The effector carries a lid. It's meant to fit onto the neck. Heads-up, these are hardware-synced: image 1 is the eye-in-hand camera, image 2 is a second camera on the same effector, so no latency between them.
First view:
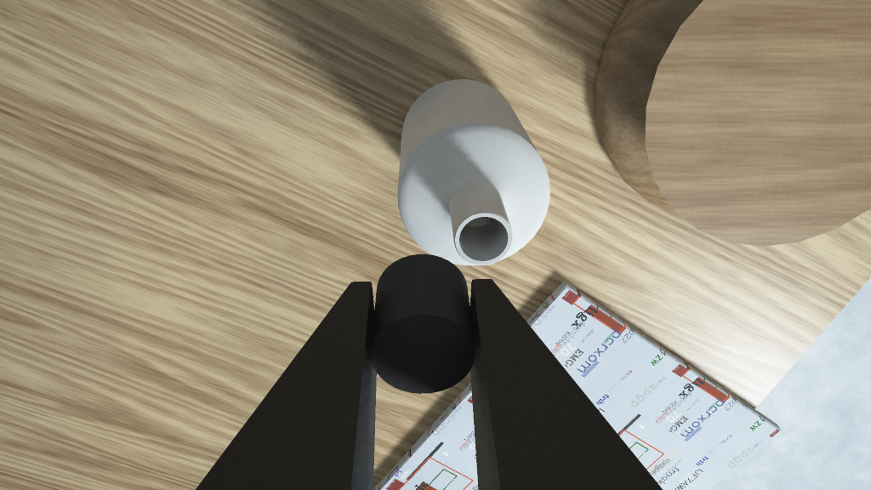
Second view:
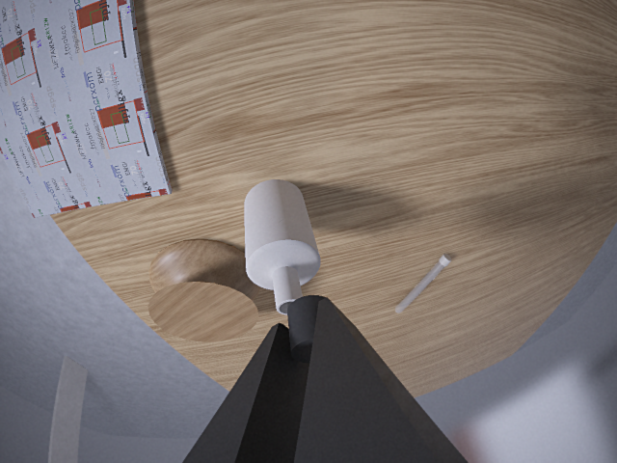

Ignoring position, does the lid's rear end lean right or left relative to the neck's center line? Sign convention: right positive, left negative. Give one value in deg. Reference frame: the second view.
-3
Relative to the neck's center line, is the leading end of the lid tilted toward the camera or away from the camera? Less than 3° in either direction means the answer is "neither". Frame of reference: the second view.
Away
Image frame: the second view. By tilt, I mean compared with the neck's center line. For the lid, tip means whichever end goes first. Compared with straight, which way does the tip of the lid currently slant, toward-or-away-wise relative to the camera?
Away from the camera
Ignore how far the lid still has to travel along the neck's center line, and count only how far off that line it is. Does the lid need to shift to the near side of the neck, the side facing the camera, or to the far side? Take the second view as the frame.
far
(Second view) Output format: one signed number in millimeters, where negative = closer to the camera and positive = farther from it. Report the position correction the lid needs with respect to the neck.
12.3
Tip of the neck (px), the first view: (483,239)
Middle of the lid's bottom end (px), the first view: (422,291)
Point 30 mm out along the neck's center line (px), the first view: (501,314)
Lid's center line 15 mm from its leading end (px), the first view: (422,340)
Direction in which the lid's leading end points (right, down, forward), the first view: [-0.03, -0.52, 0.85]
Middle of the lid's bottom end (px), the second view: (310,309)
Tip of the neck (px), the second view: (290,307)
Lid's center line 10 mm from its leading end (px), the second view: (313,330)
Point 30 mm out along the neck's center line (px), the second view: (301,369)
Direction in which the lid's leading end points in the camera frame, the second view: [-0.12, -0.60, 0.79]
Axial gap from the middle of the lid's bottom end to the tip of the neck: 10.4 mm
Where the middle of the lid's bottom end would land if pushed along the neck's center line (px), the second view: (305,288)
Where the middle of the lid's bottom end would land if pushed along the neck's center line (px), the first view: (421,267)
